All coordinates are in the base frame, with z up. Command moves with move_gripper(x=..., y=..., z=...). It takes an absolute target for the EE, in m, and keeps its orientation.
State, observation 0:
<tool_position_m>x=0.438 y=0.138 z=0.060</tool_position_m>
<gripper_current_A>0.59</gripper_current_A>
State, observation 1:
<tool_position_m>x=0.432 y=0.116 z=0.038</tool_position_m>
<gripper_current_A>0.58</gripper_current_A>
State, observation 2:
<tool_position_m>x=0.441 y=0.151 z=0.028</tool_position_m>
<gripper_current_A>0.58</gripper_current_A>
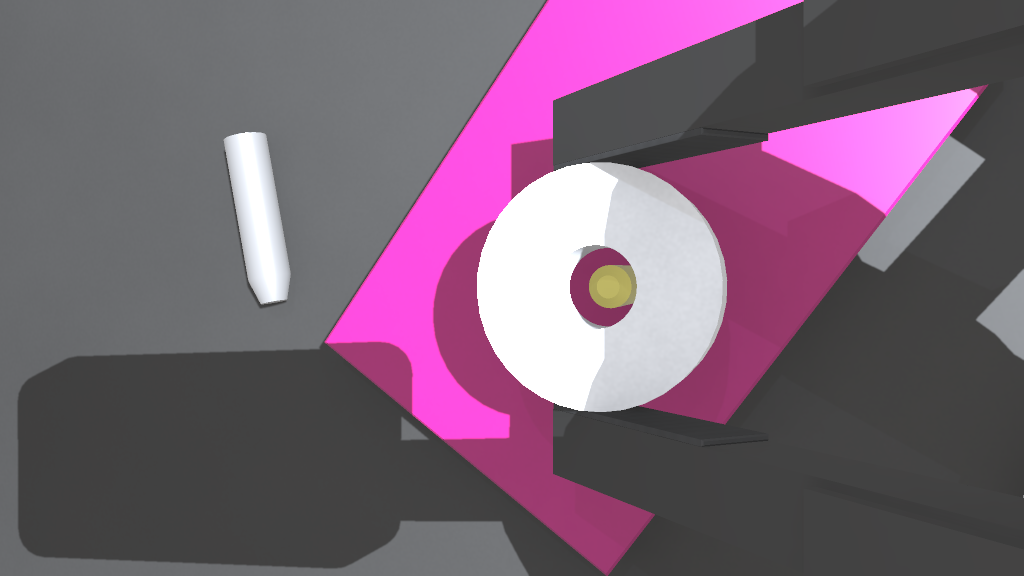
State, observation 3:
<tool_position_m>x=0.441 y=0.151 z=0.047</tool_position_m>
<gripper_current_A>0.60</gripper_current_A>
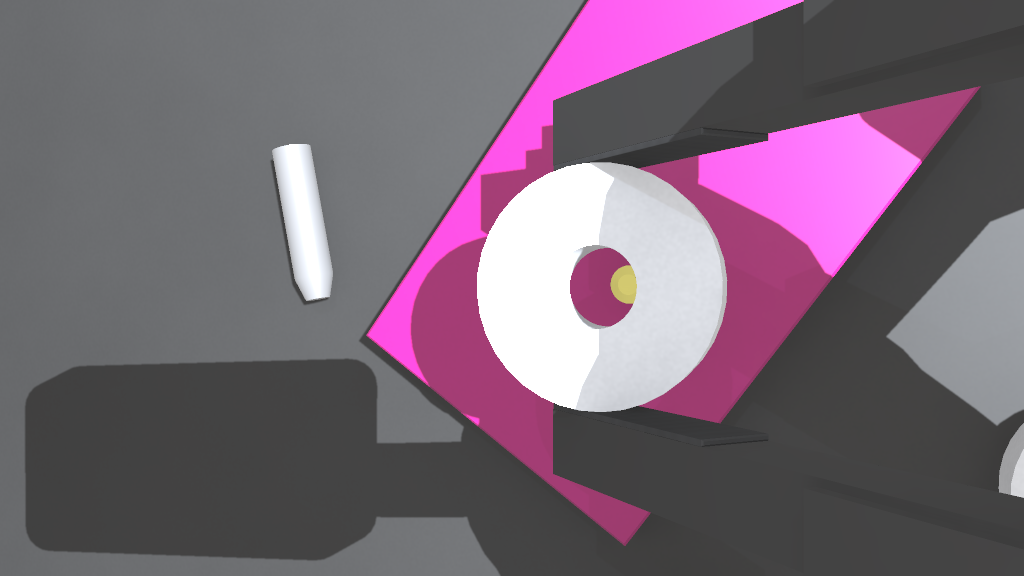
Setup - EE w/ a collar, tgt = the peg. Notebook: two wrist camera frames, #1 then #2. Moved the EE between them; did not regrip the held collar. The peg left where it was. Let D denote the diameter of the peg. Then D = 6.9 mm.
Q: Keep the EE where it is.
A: move_gripper(x=0.441, y=0.151, z=0.047)
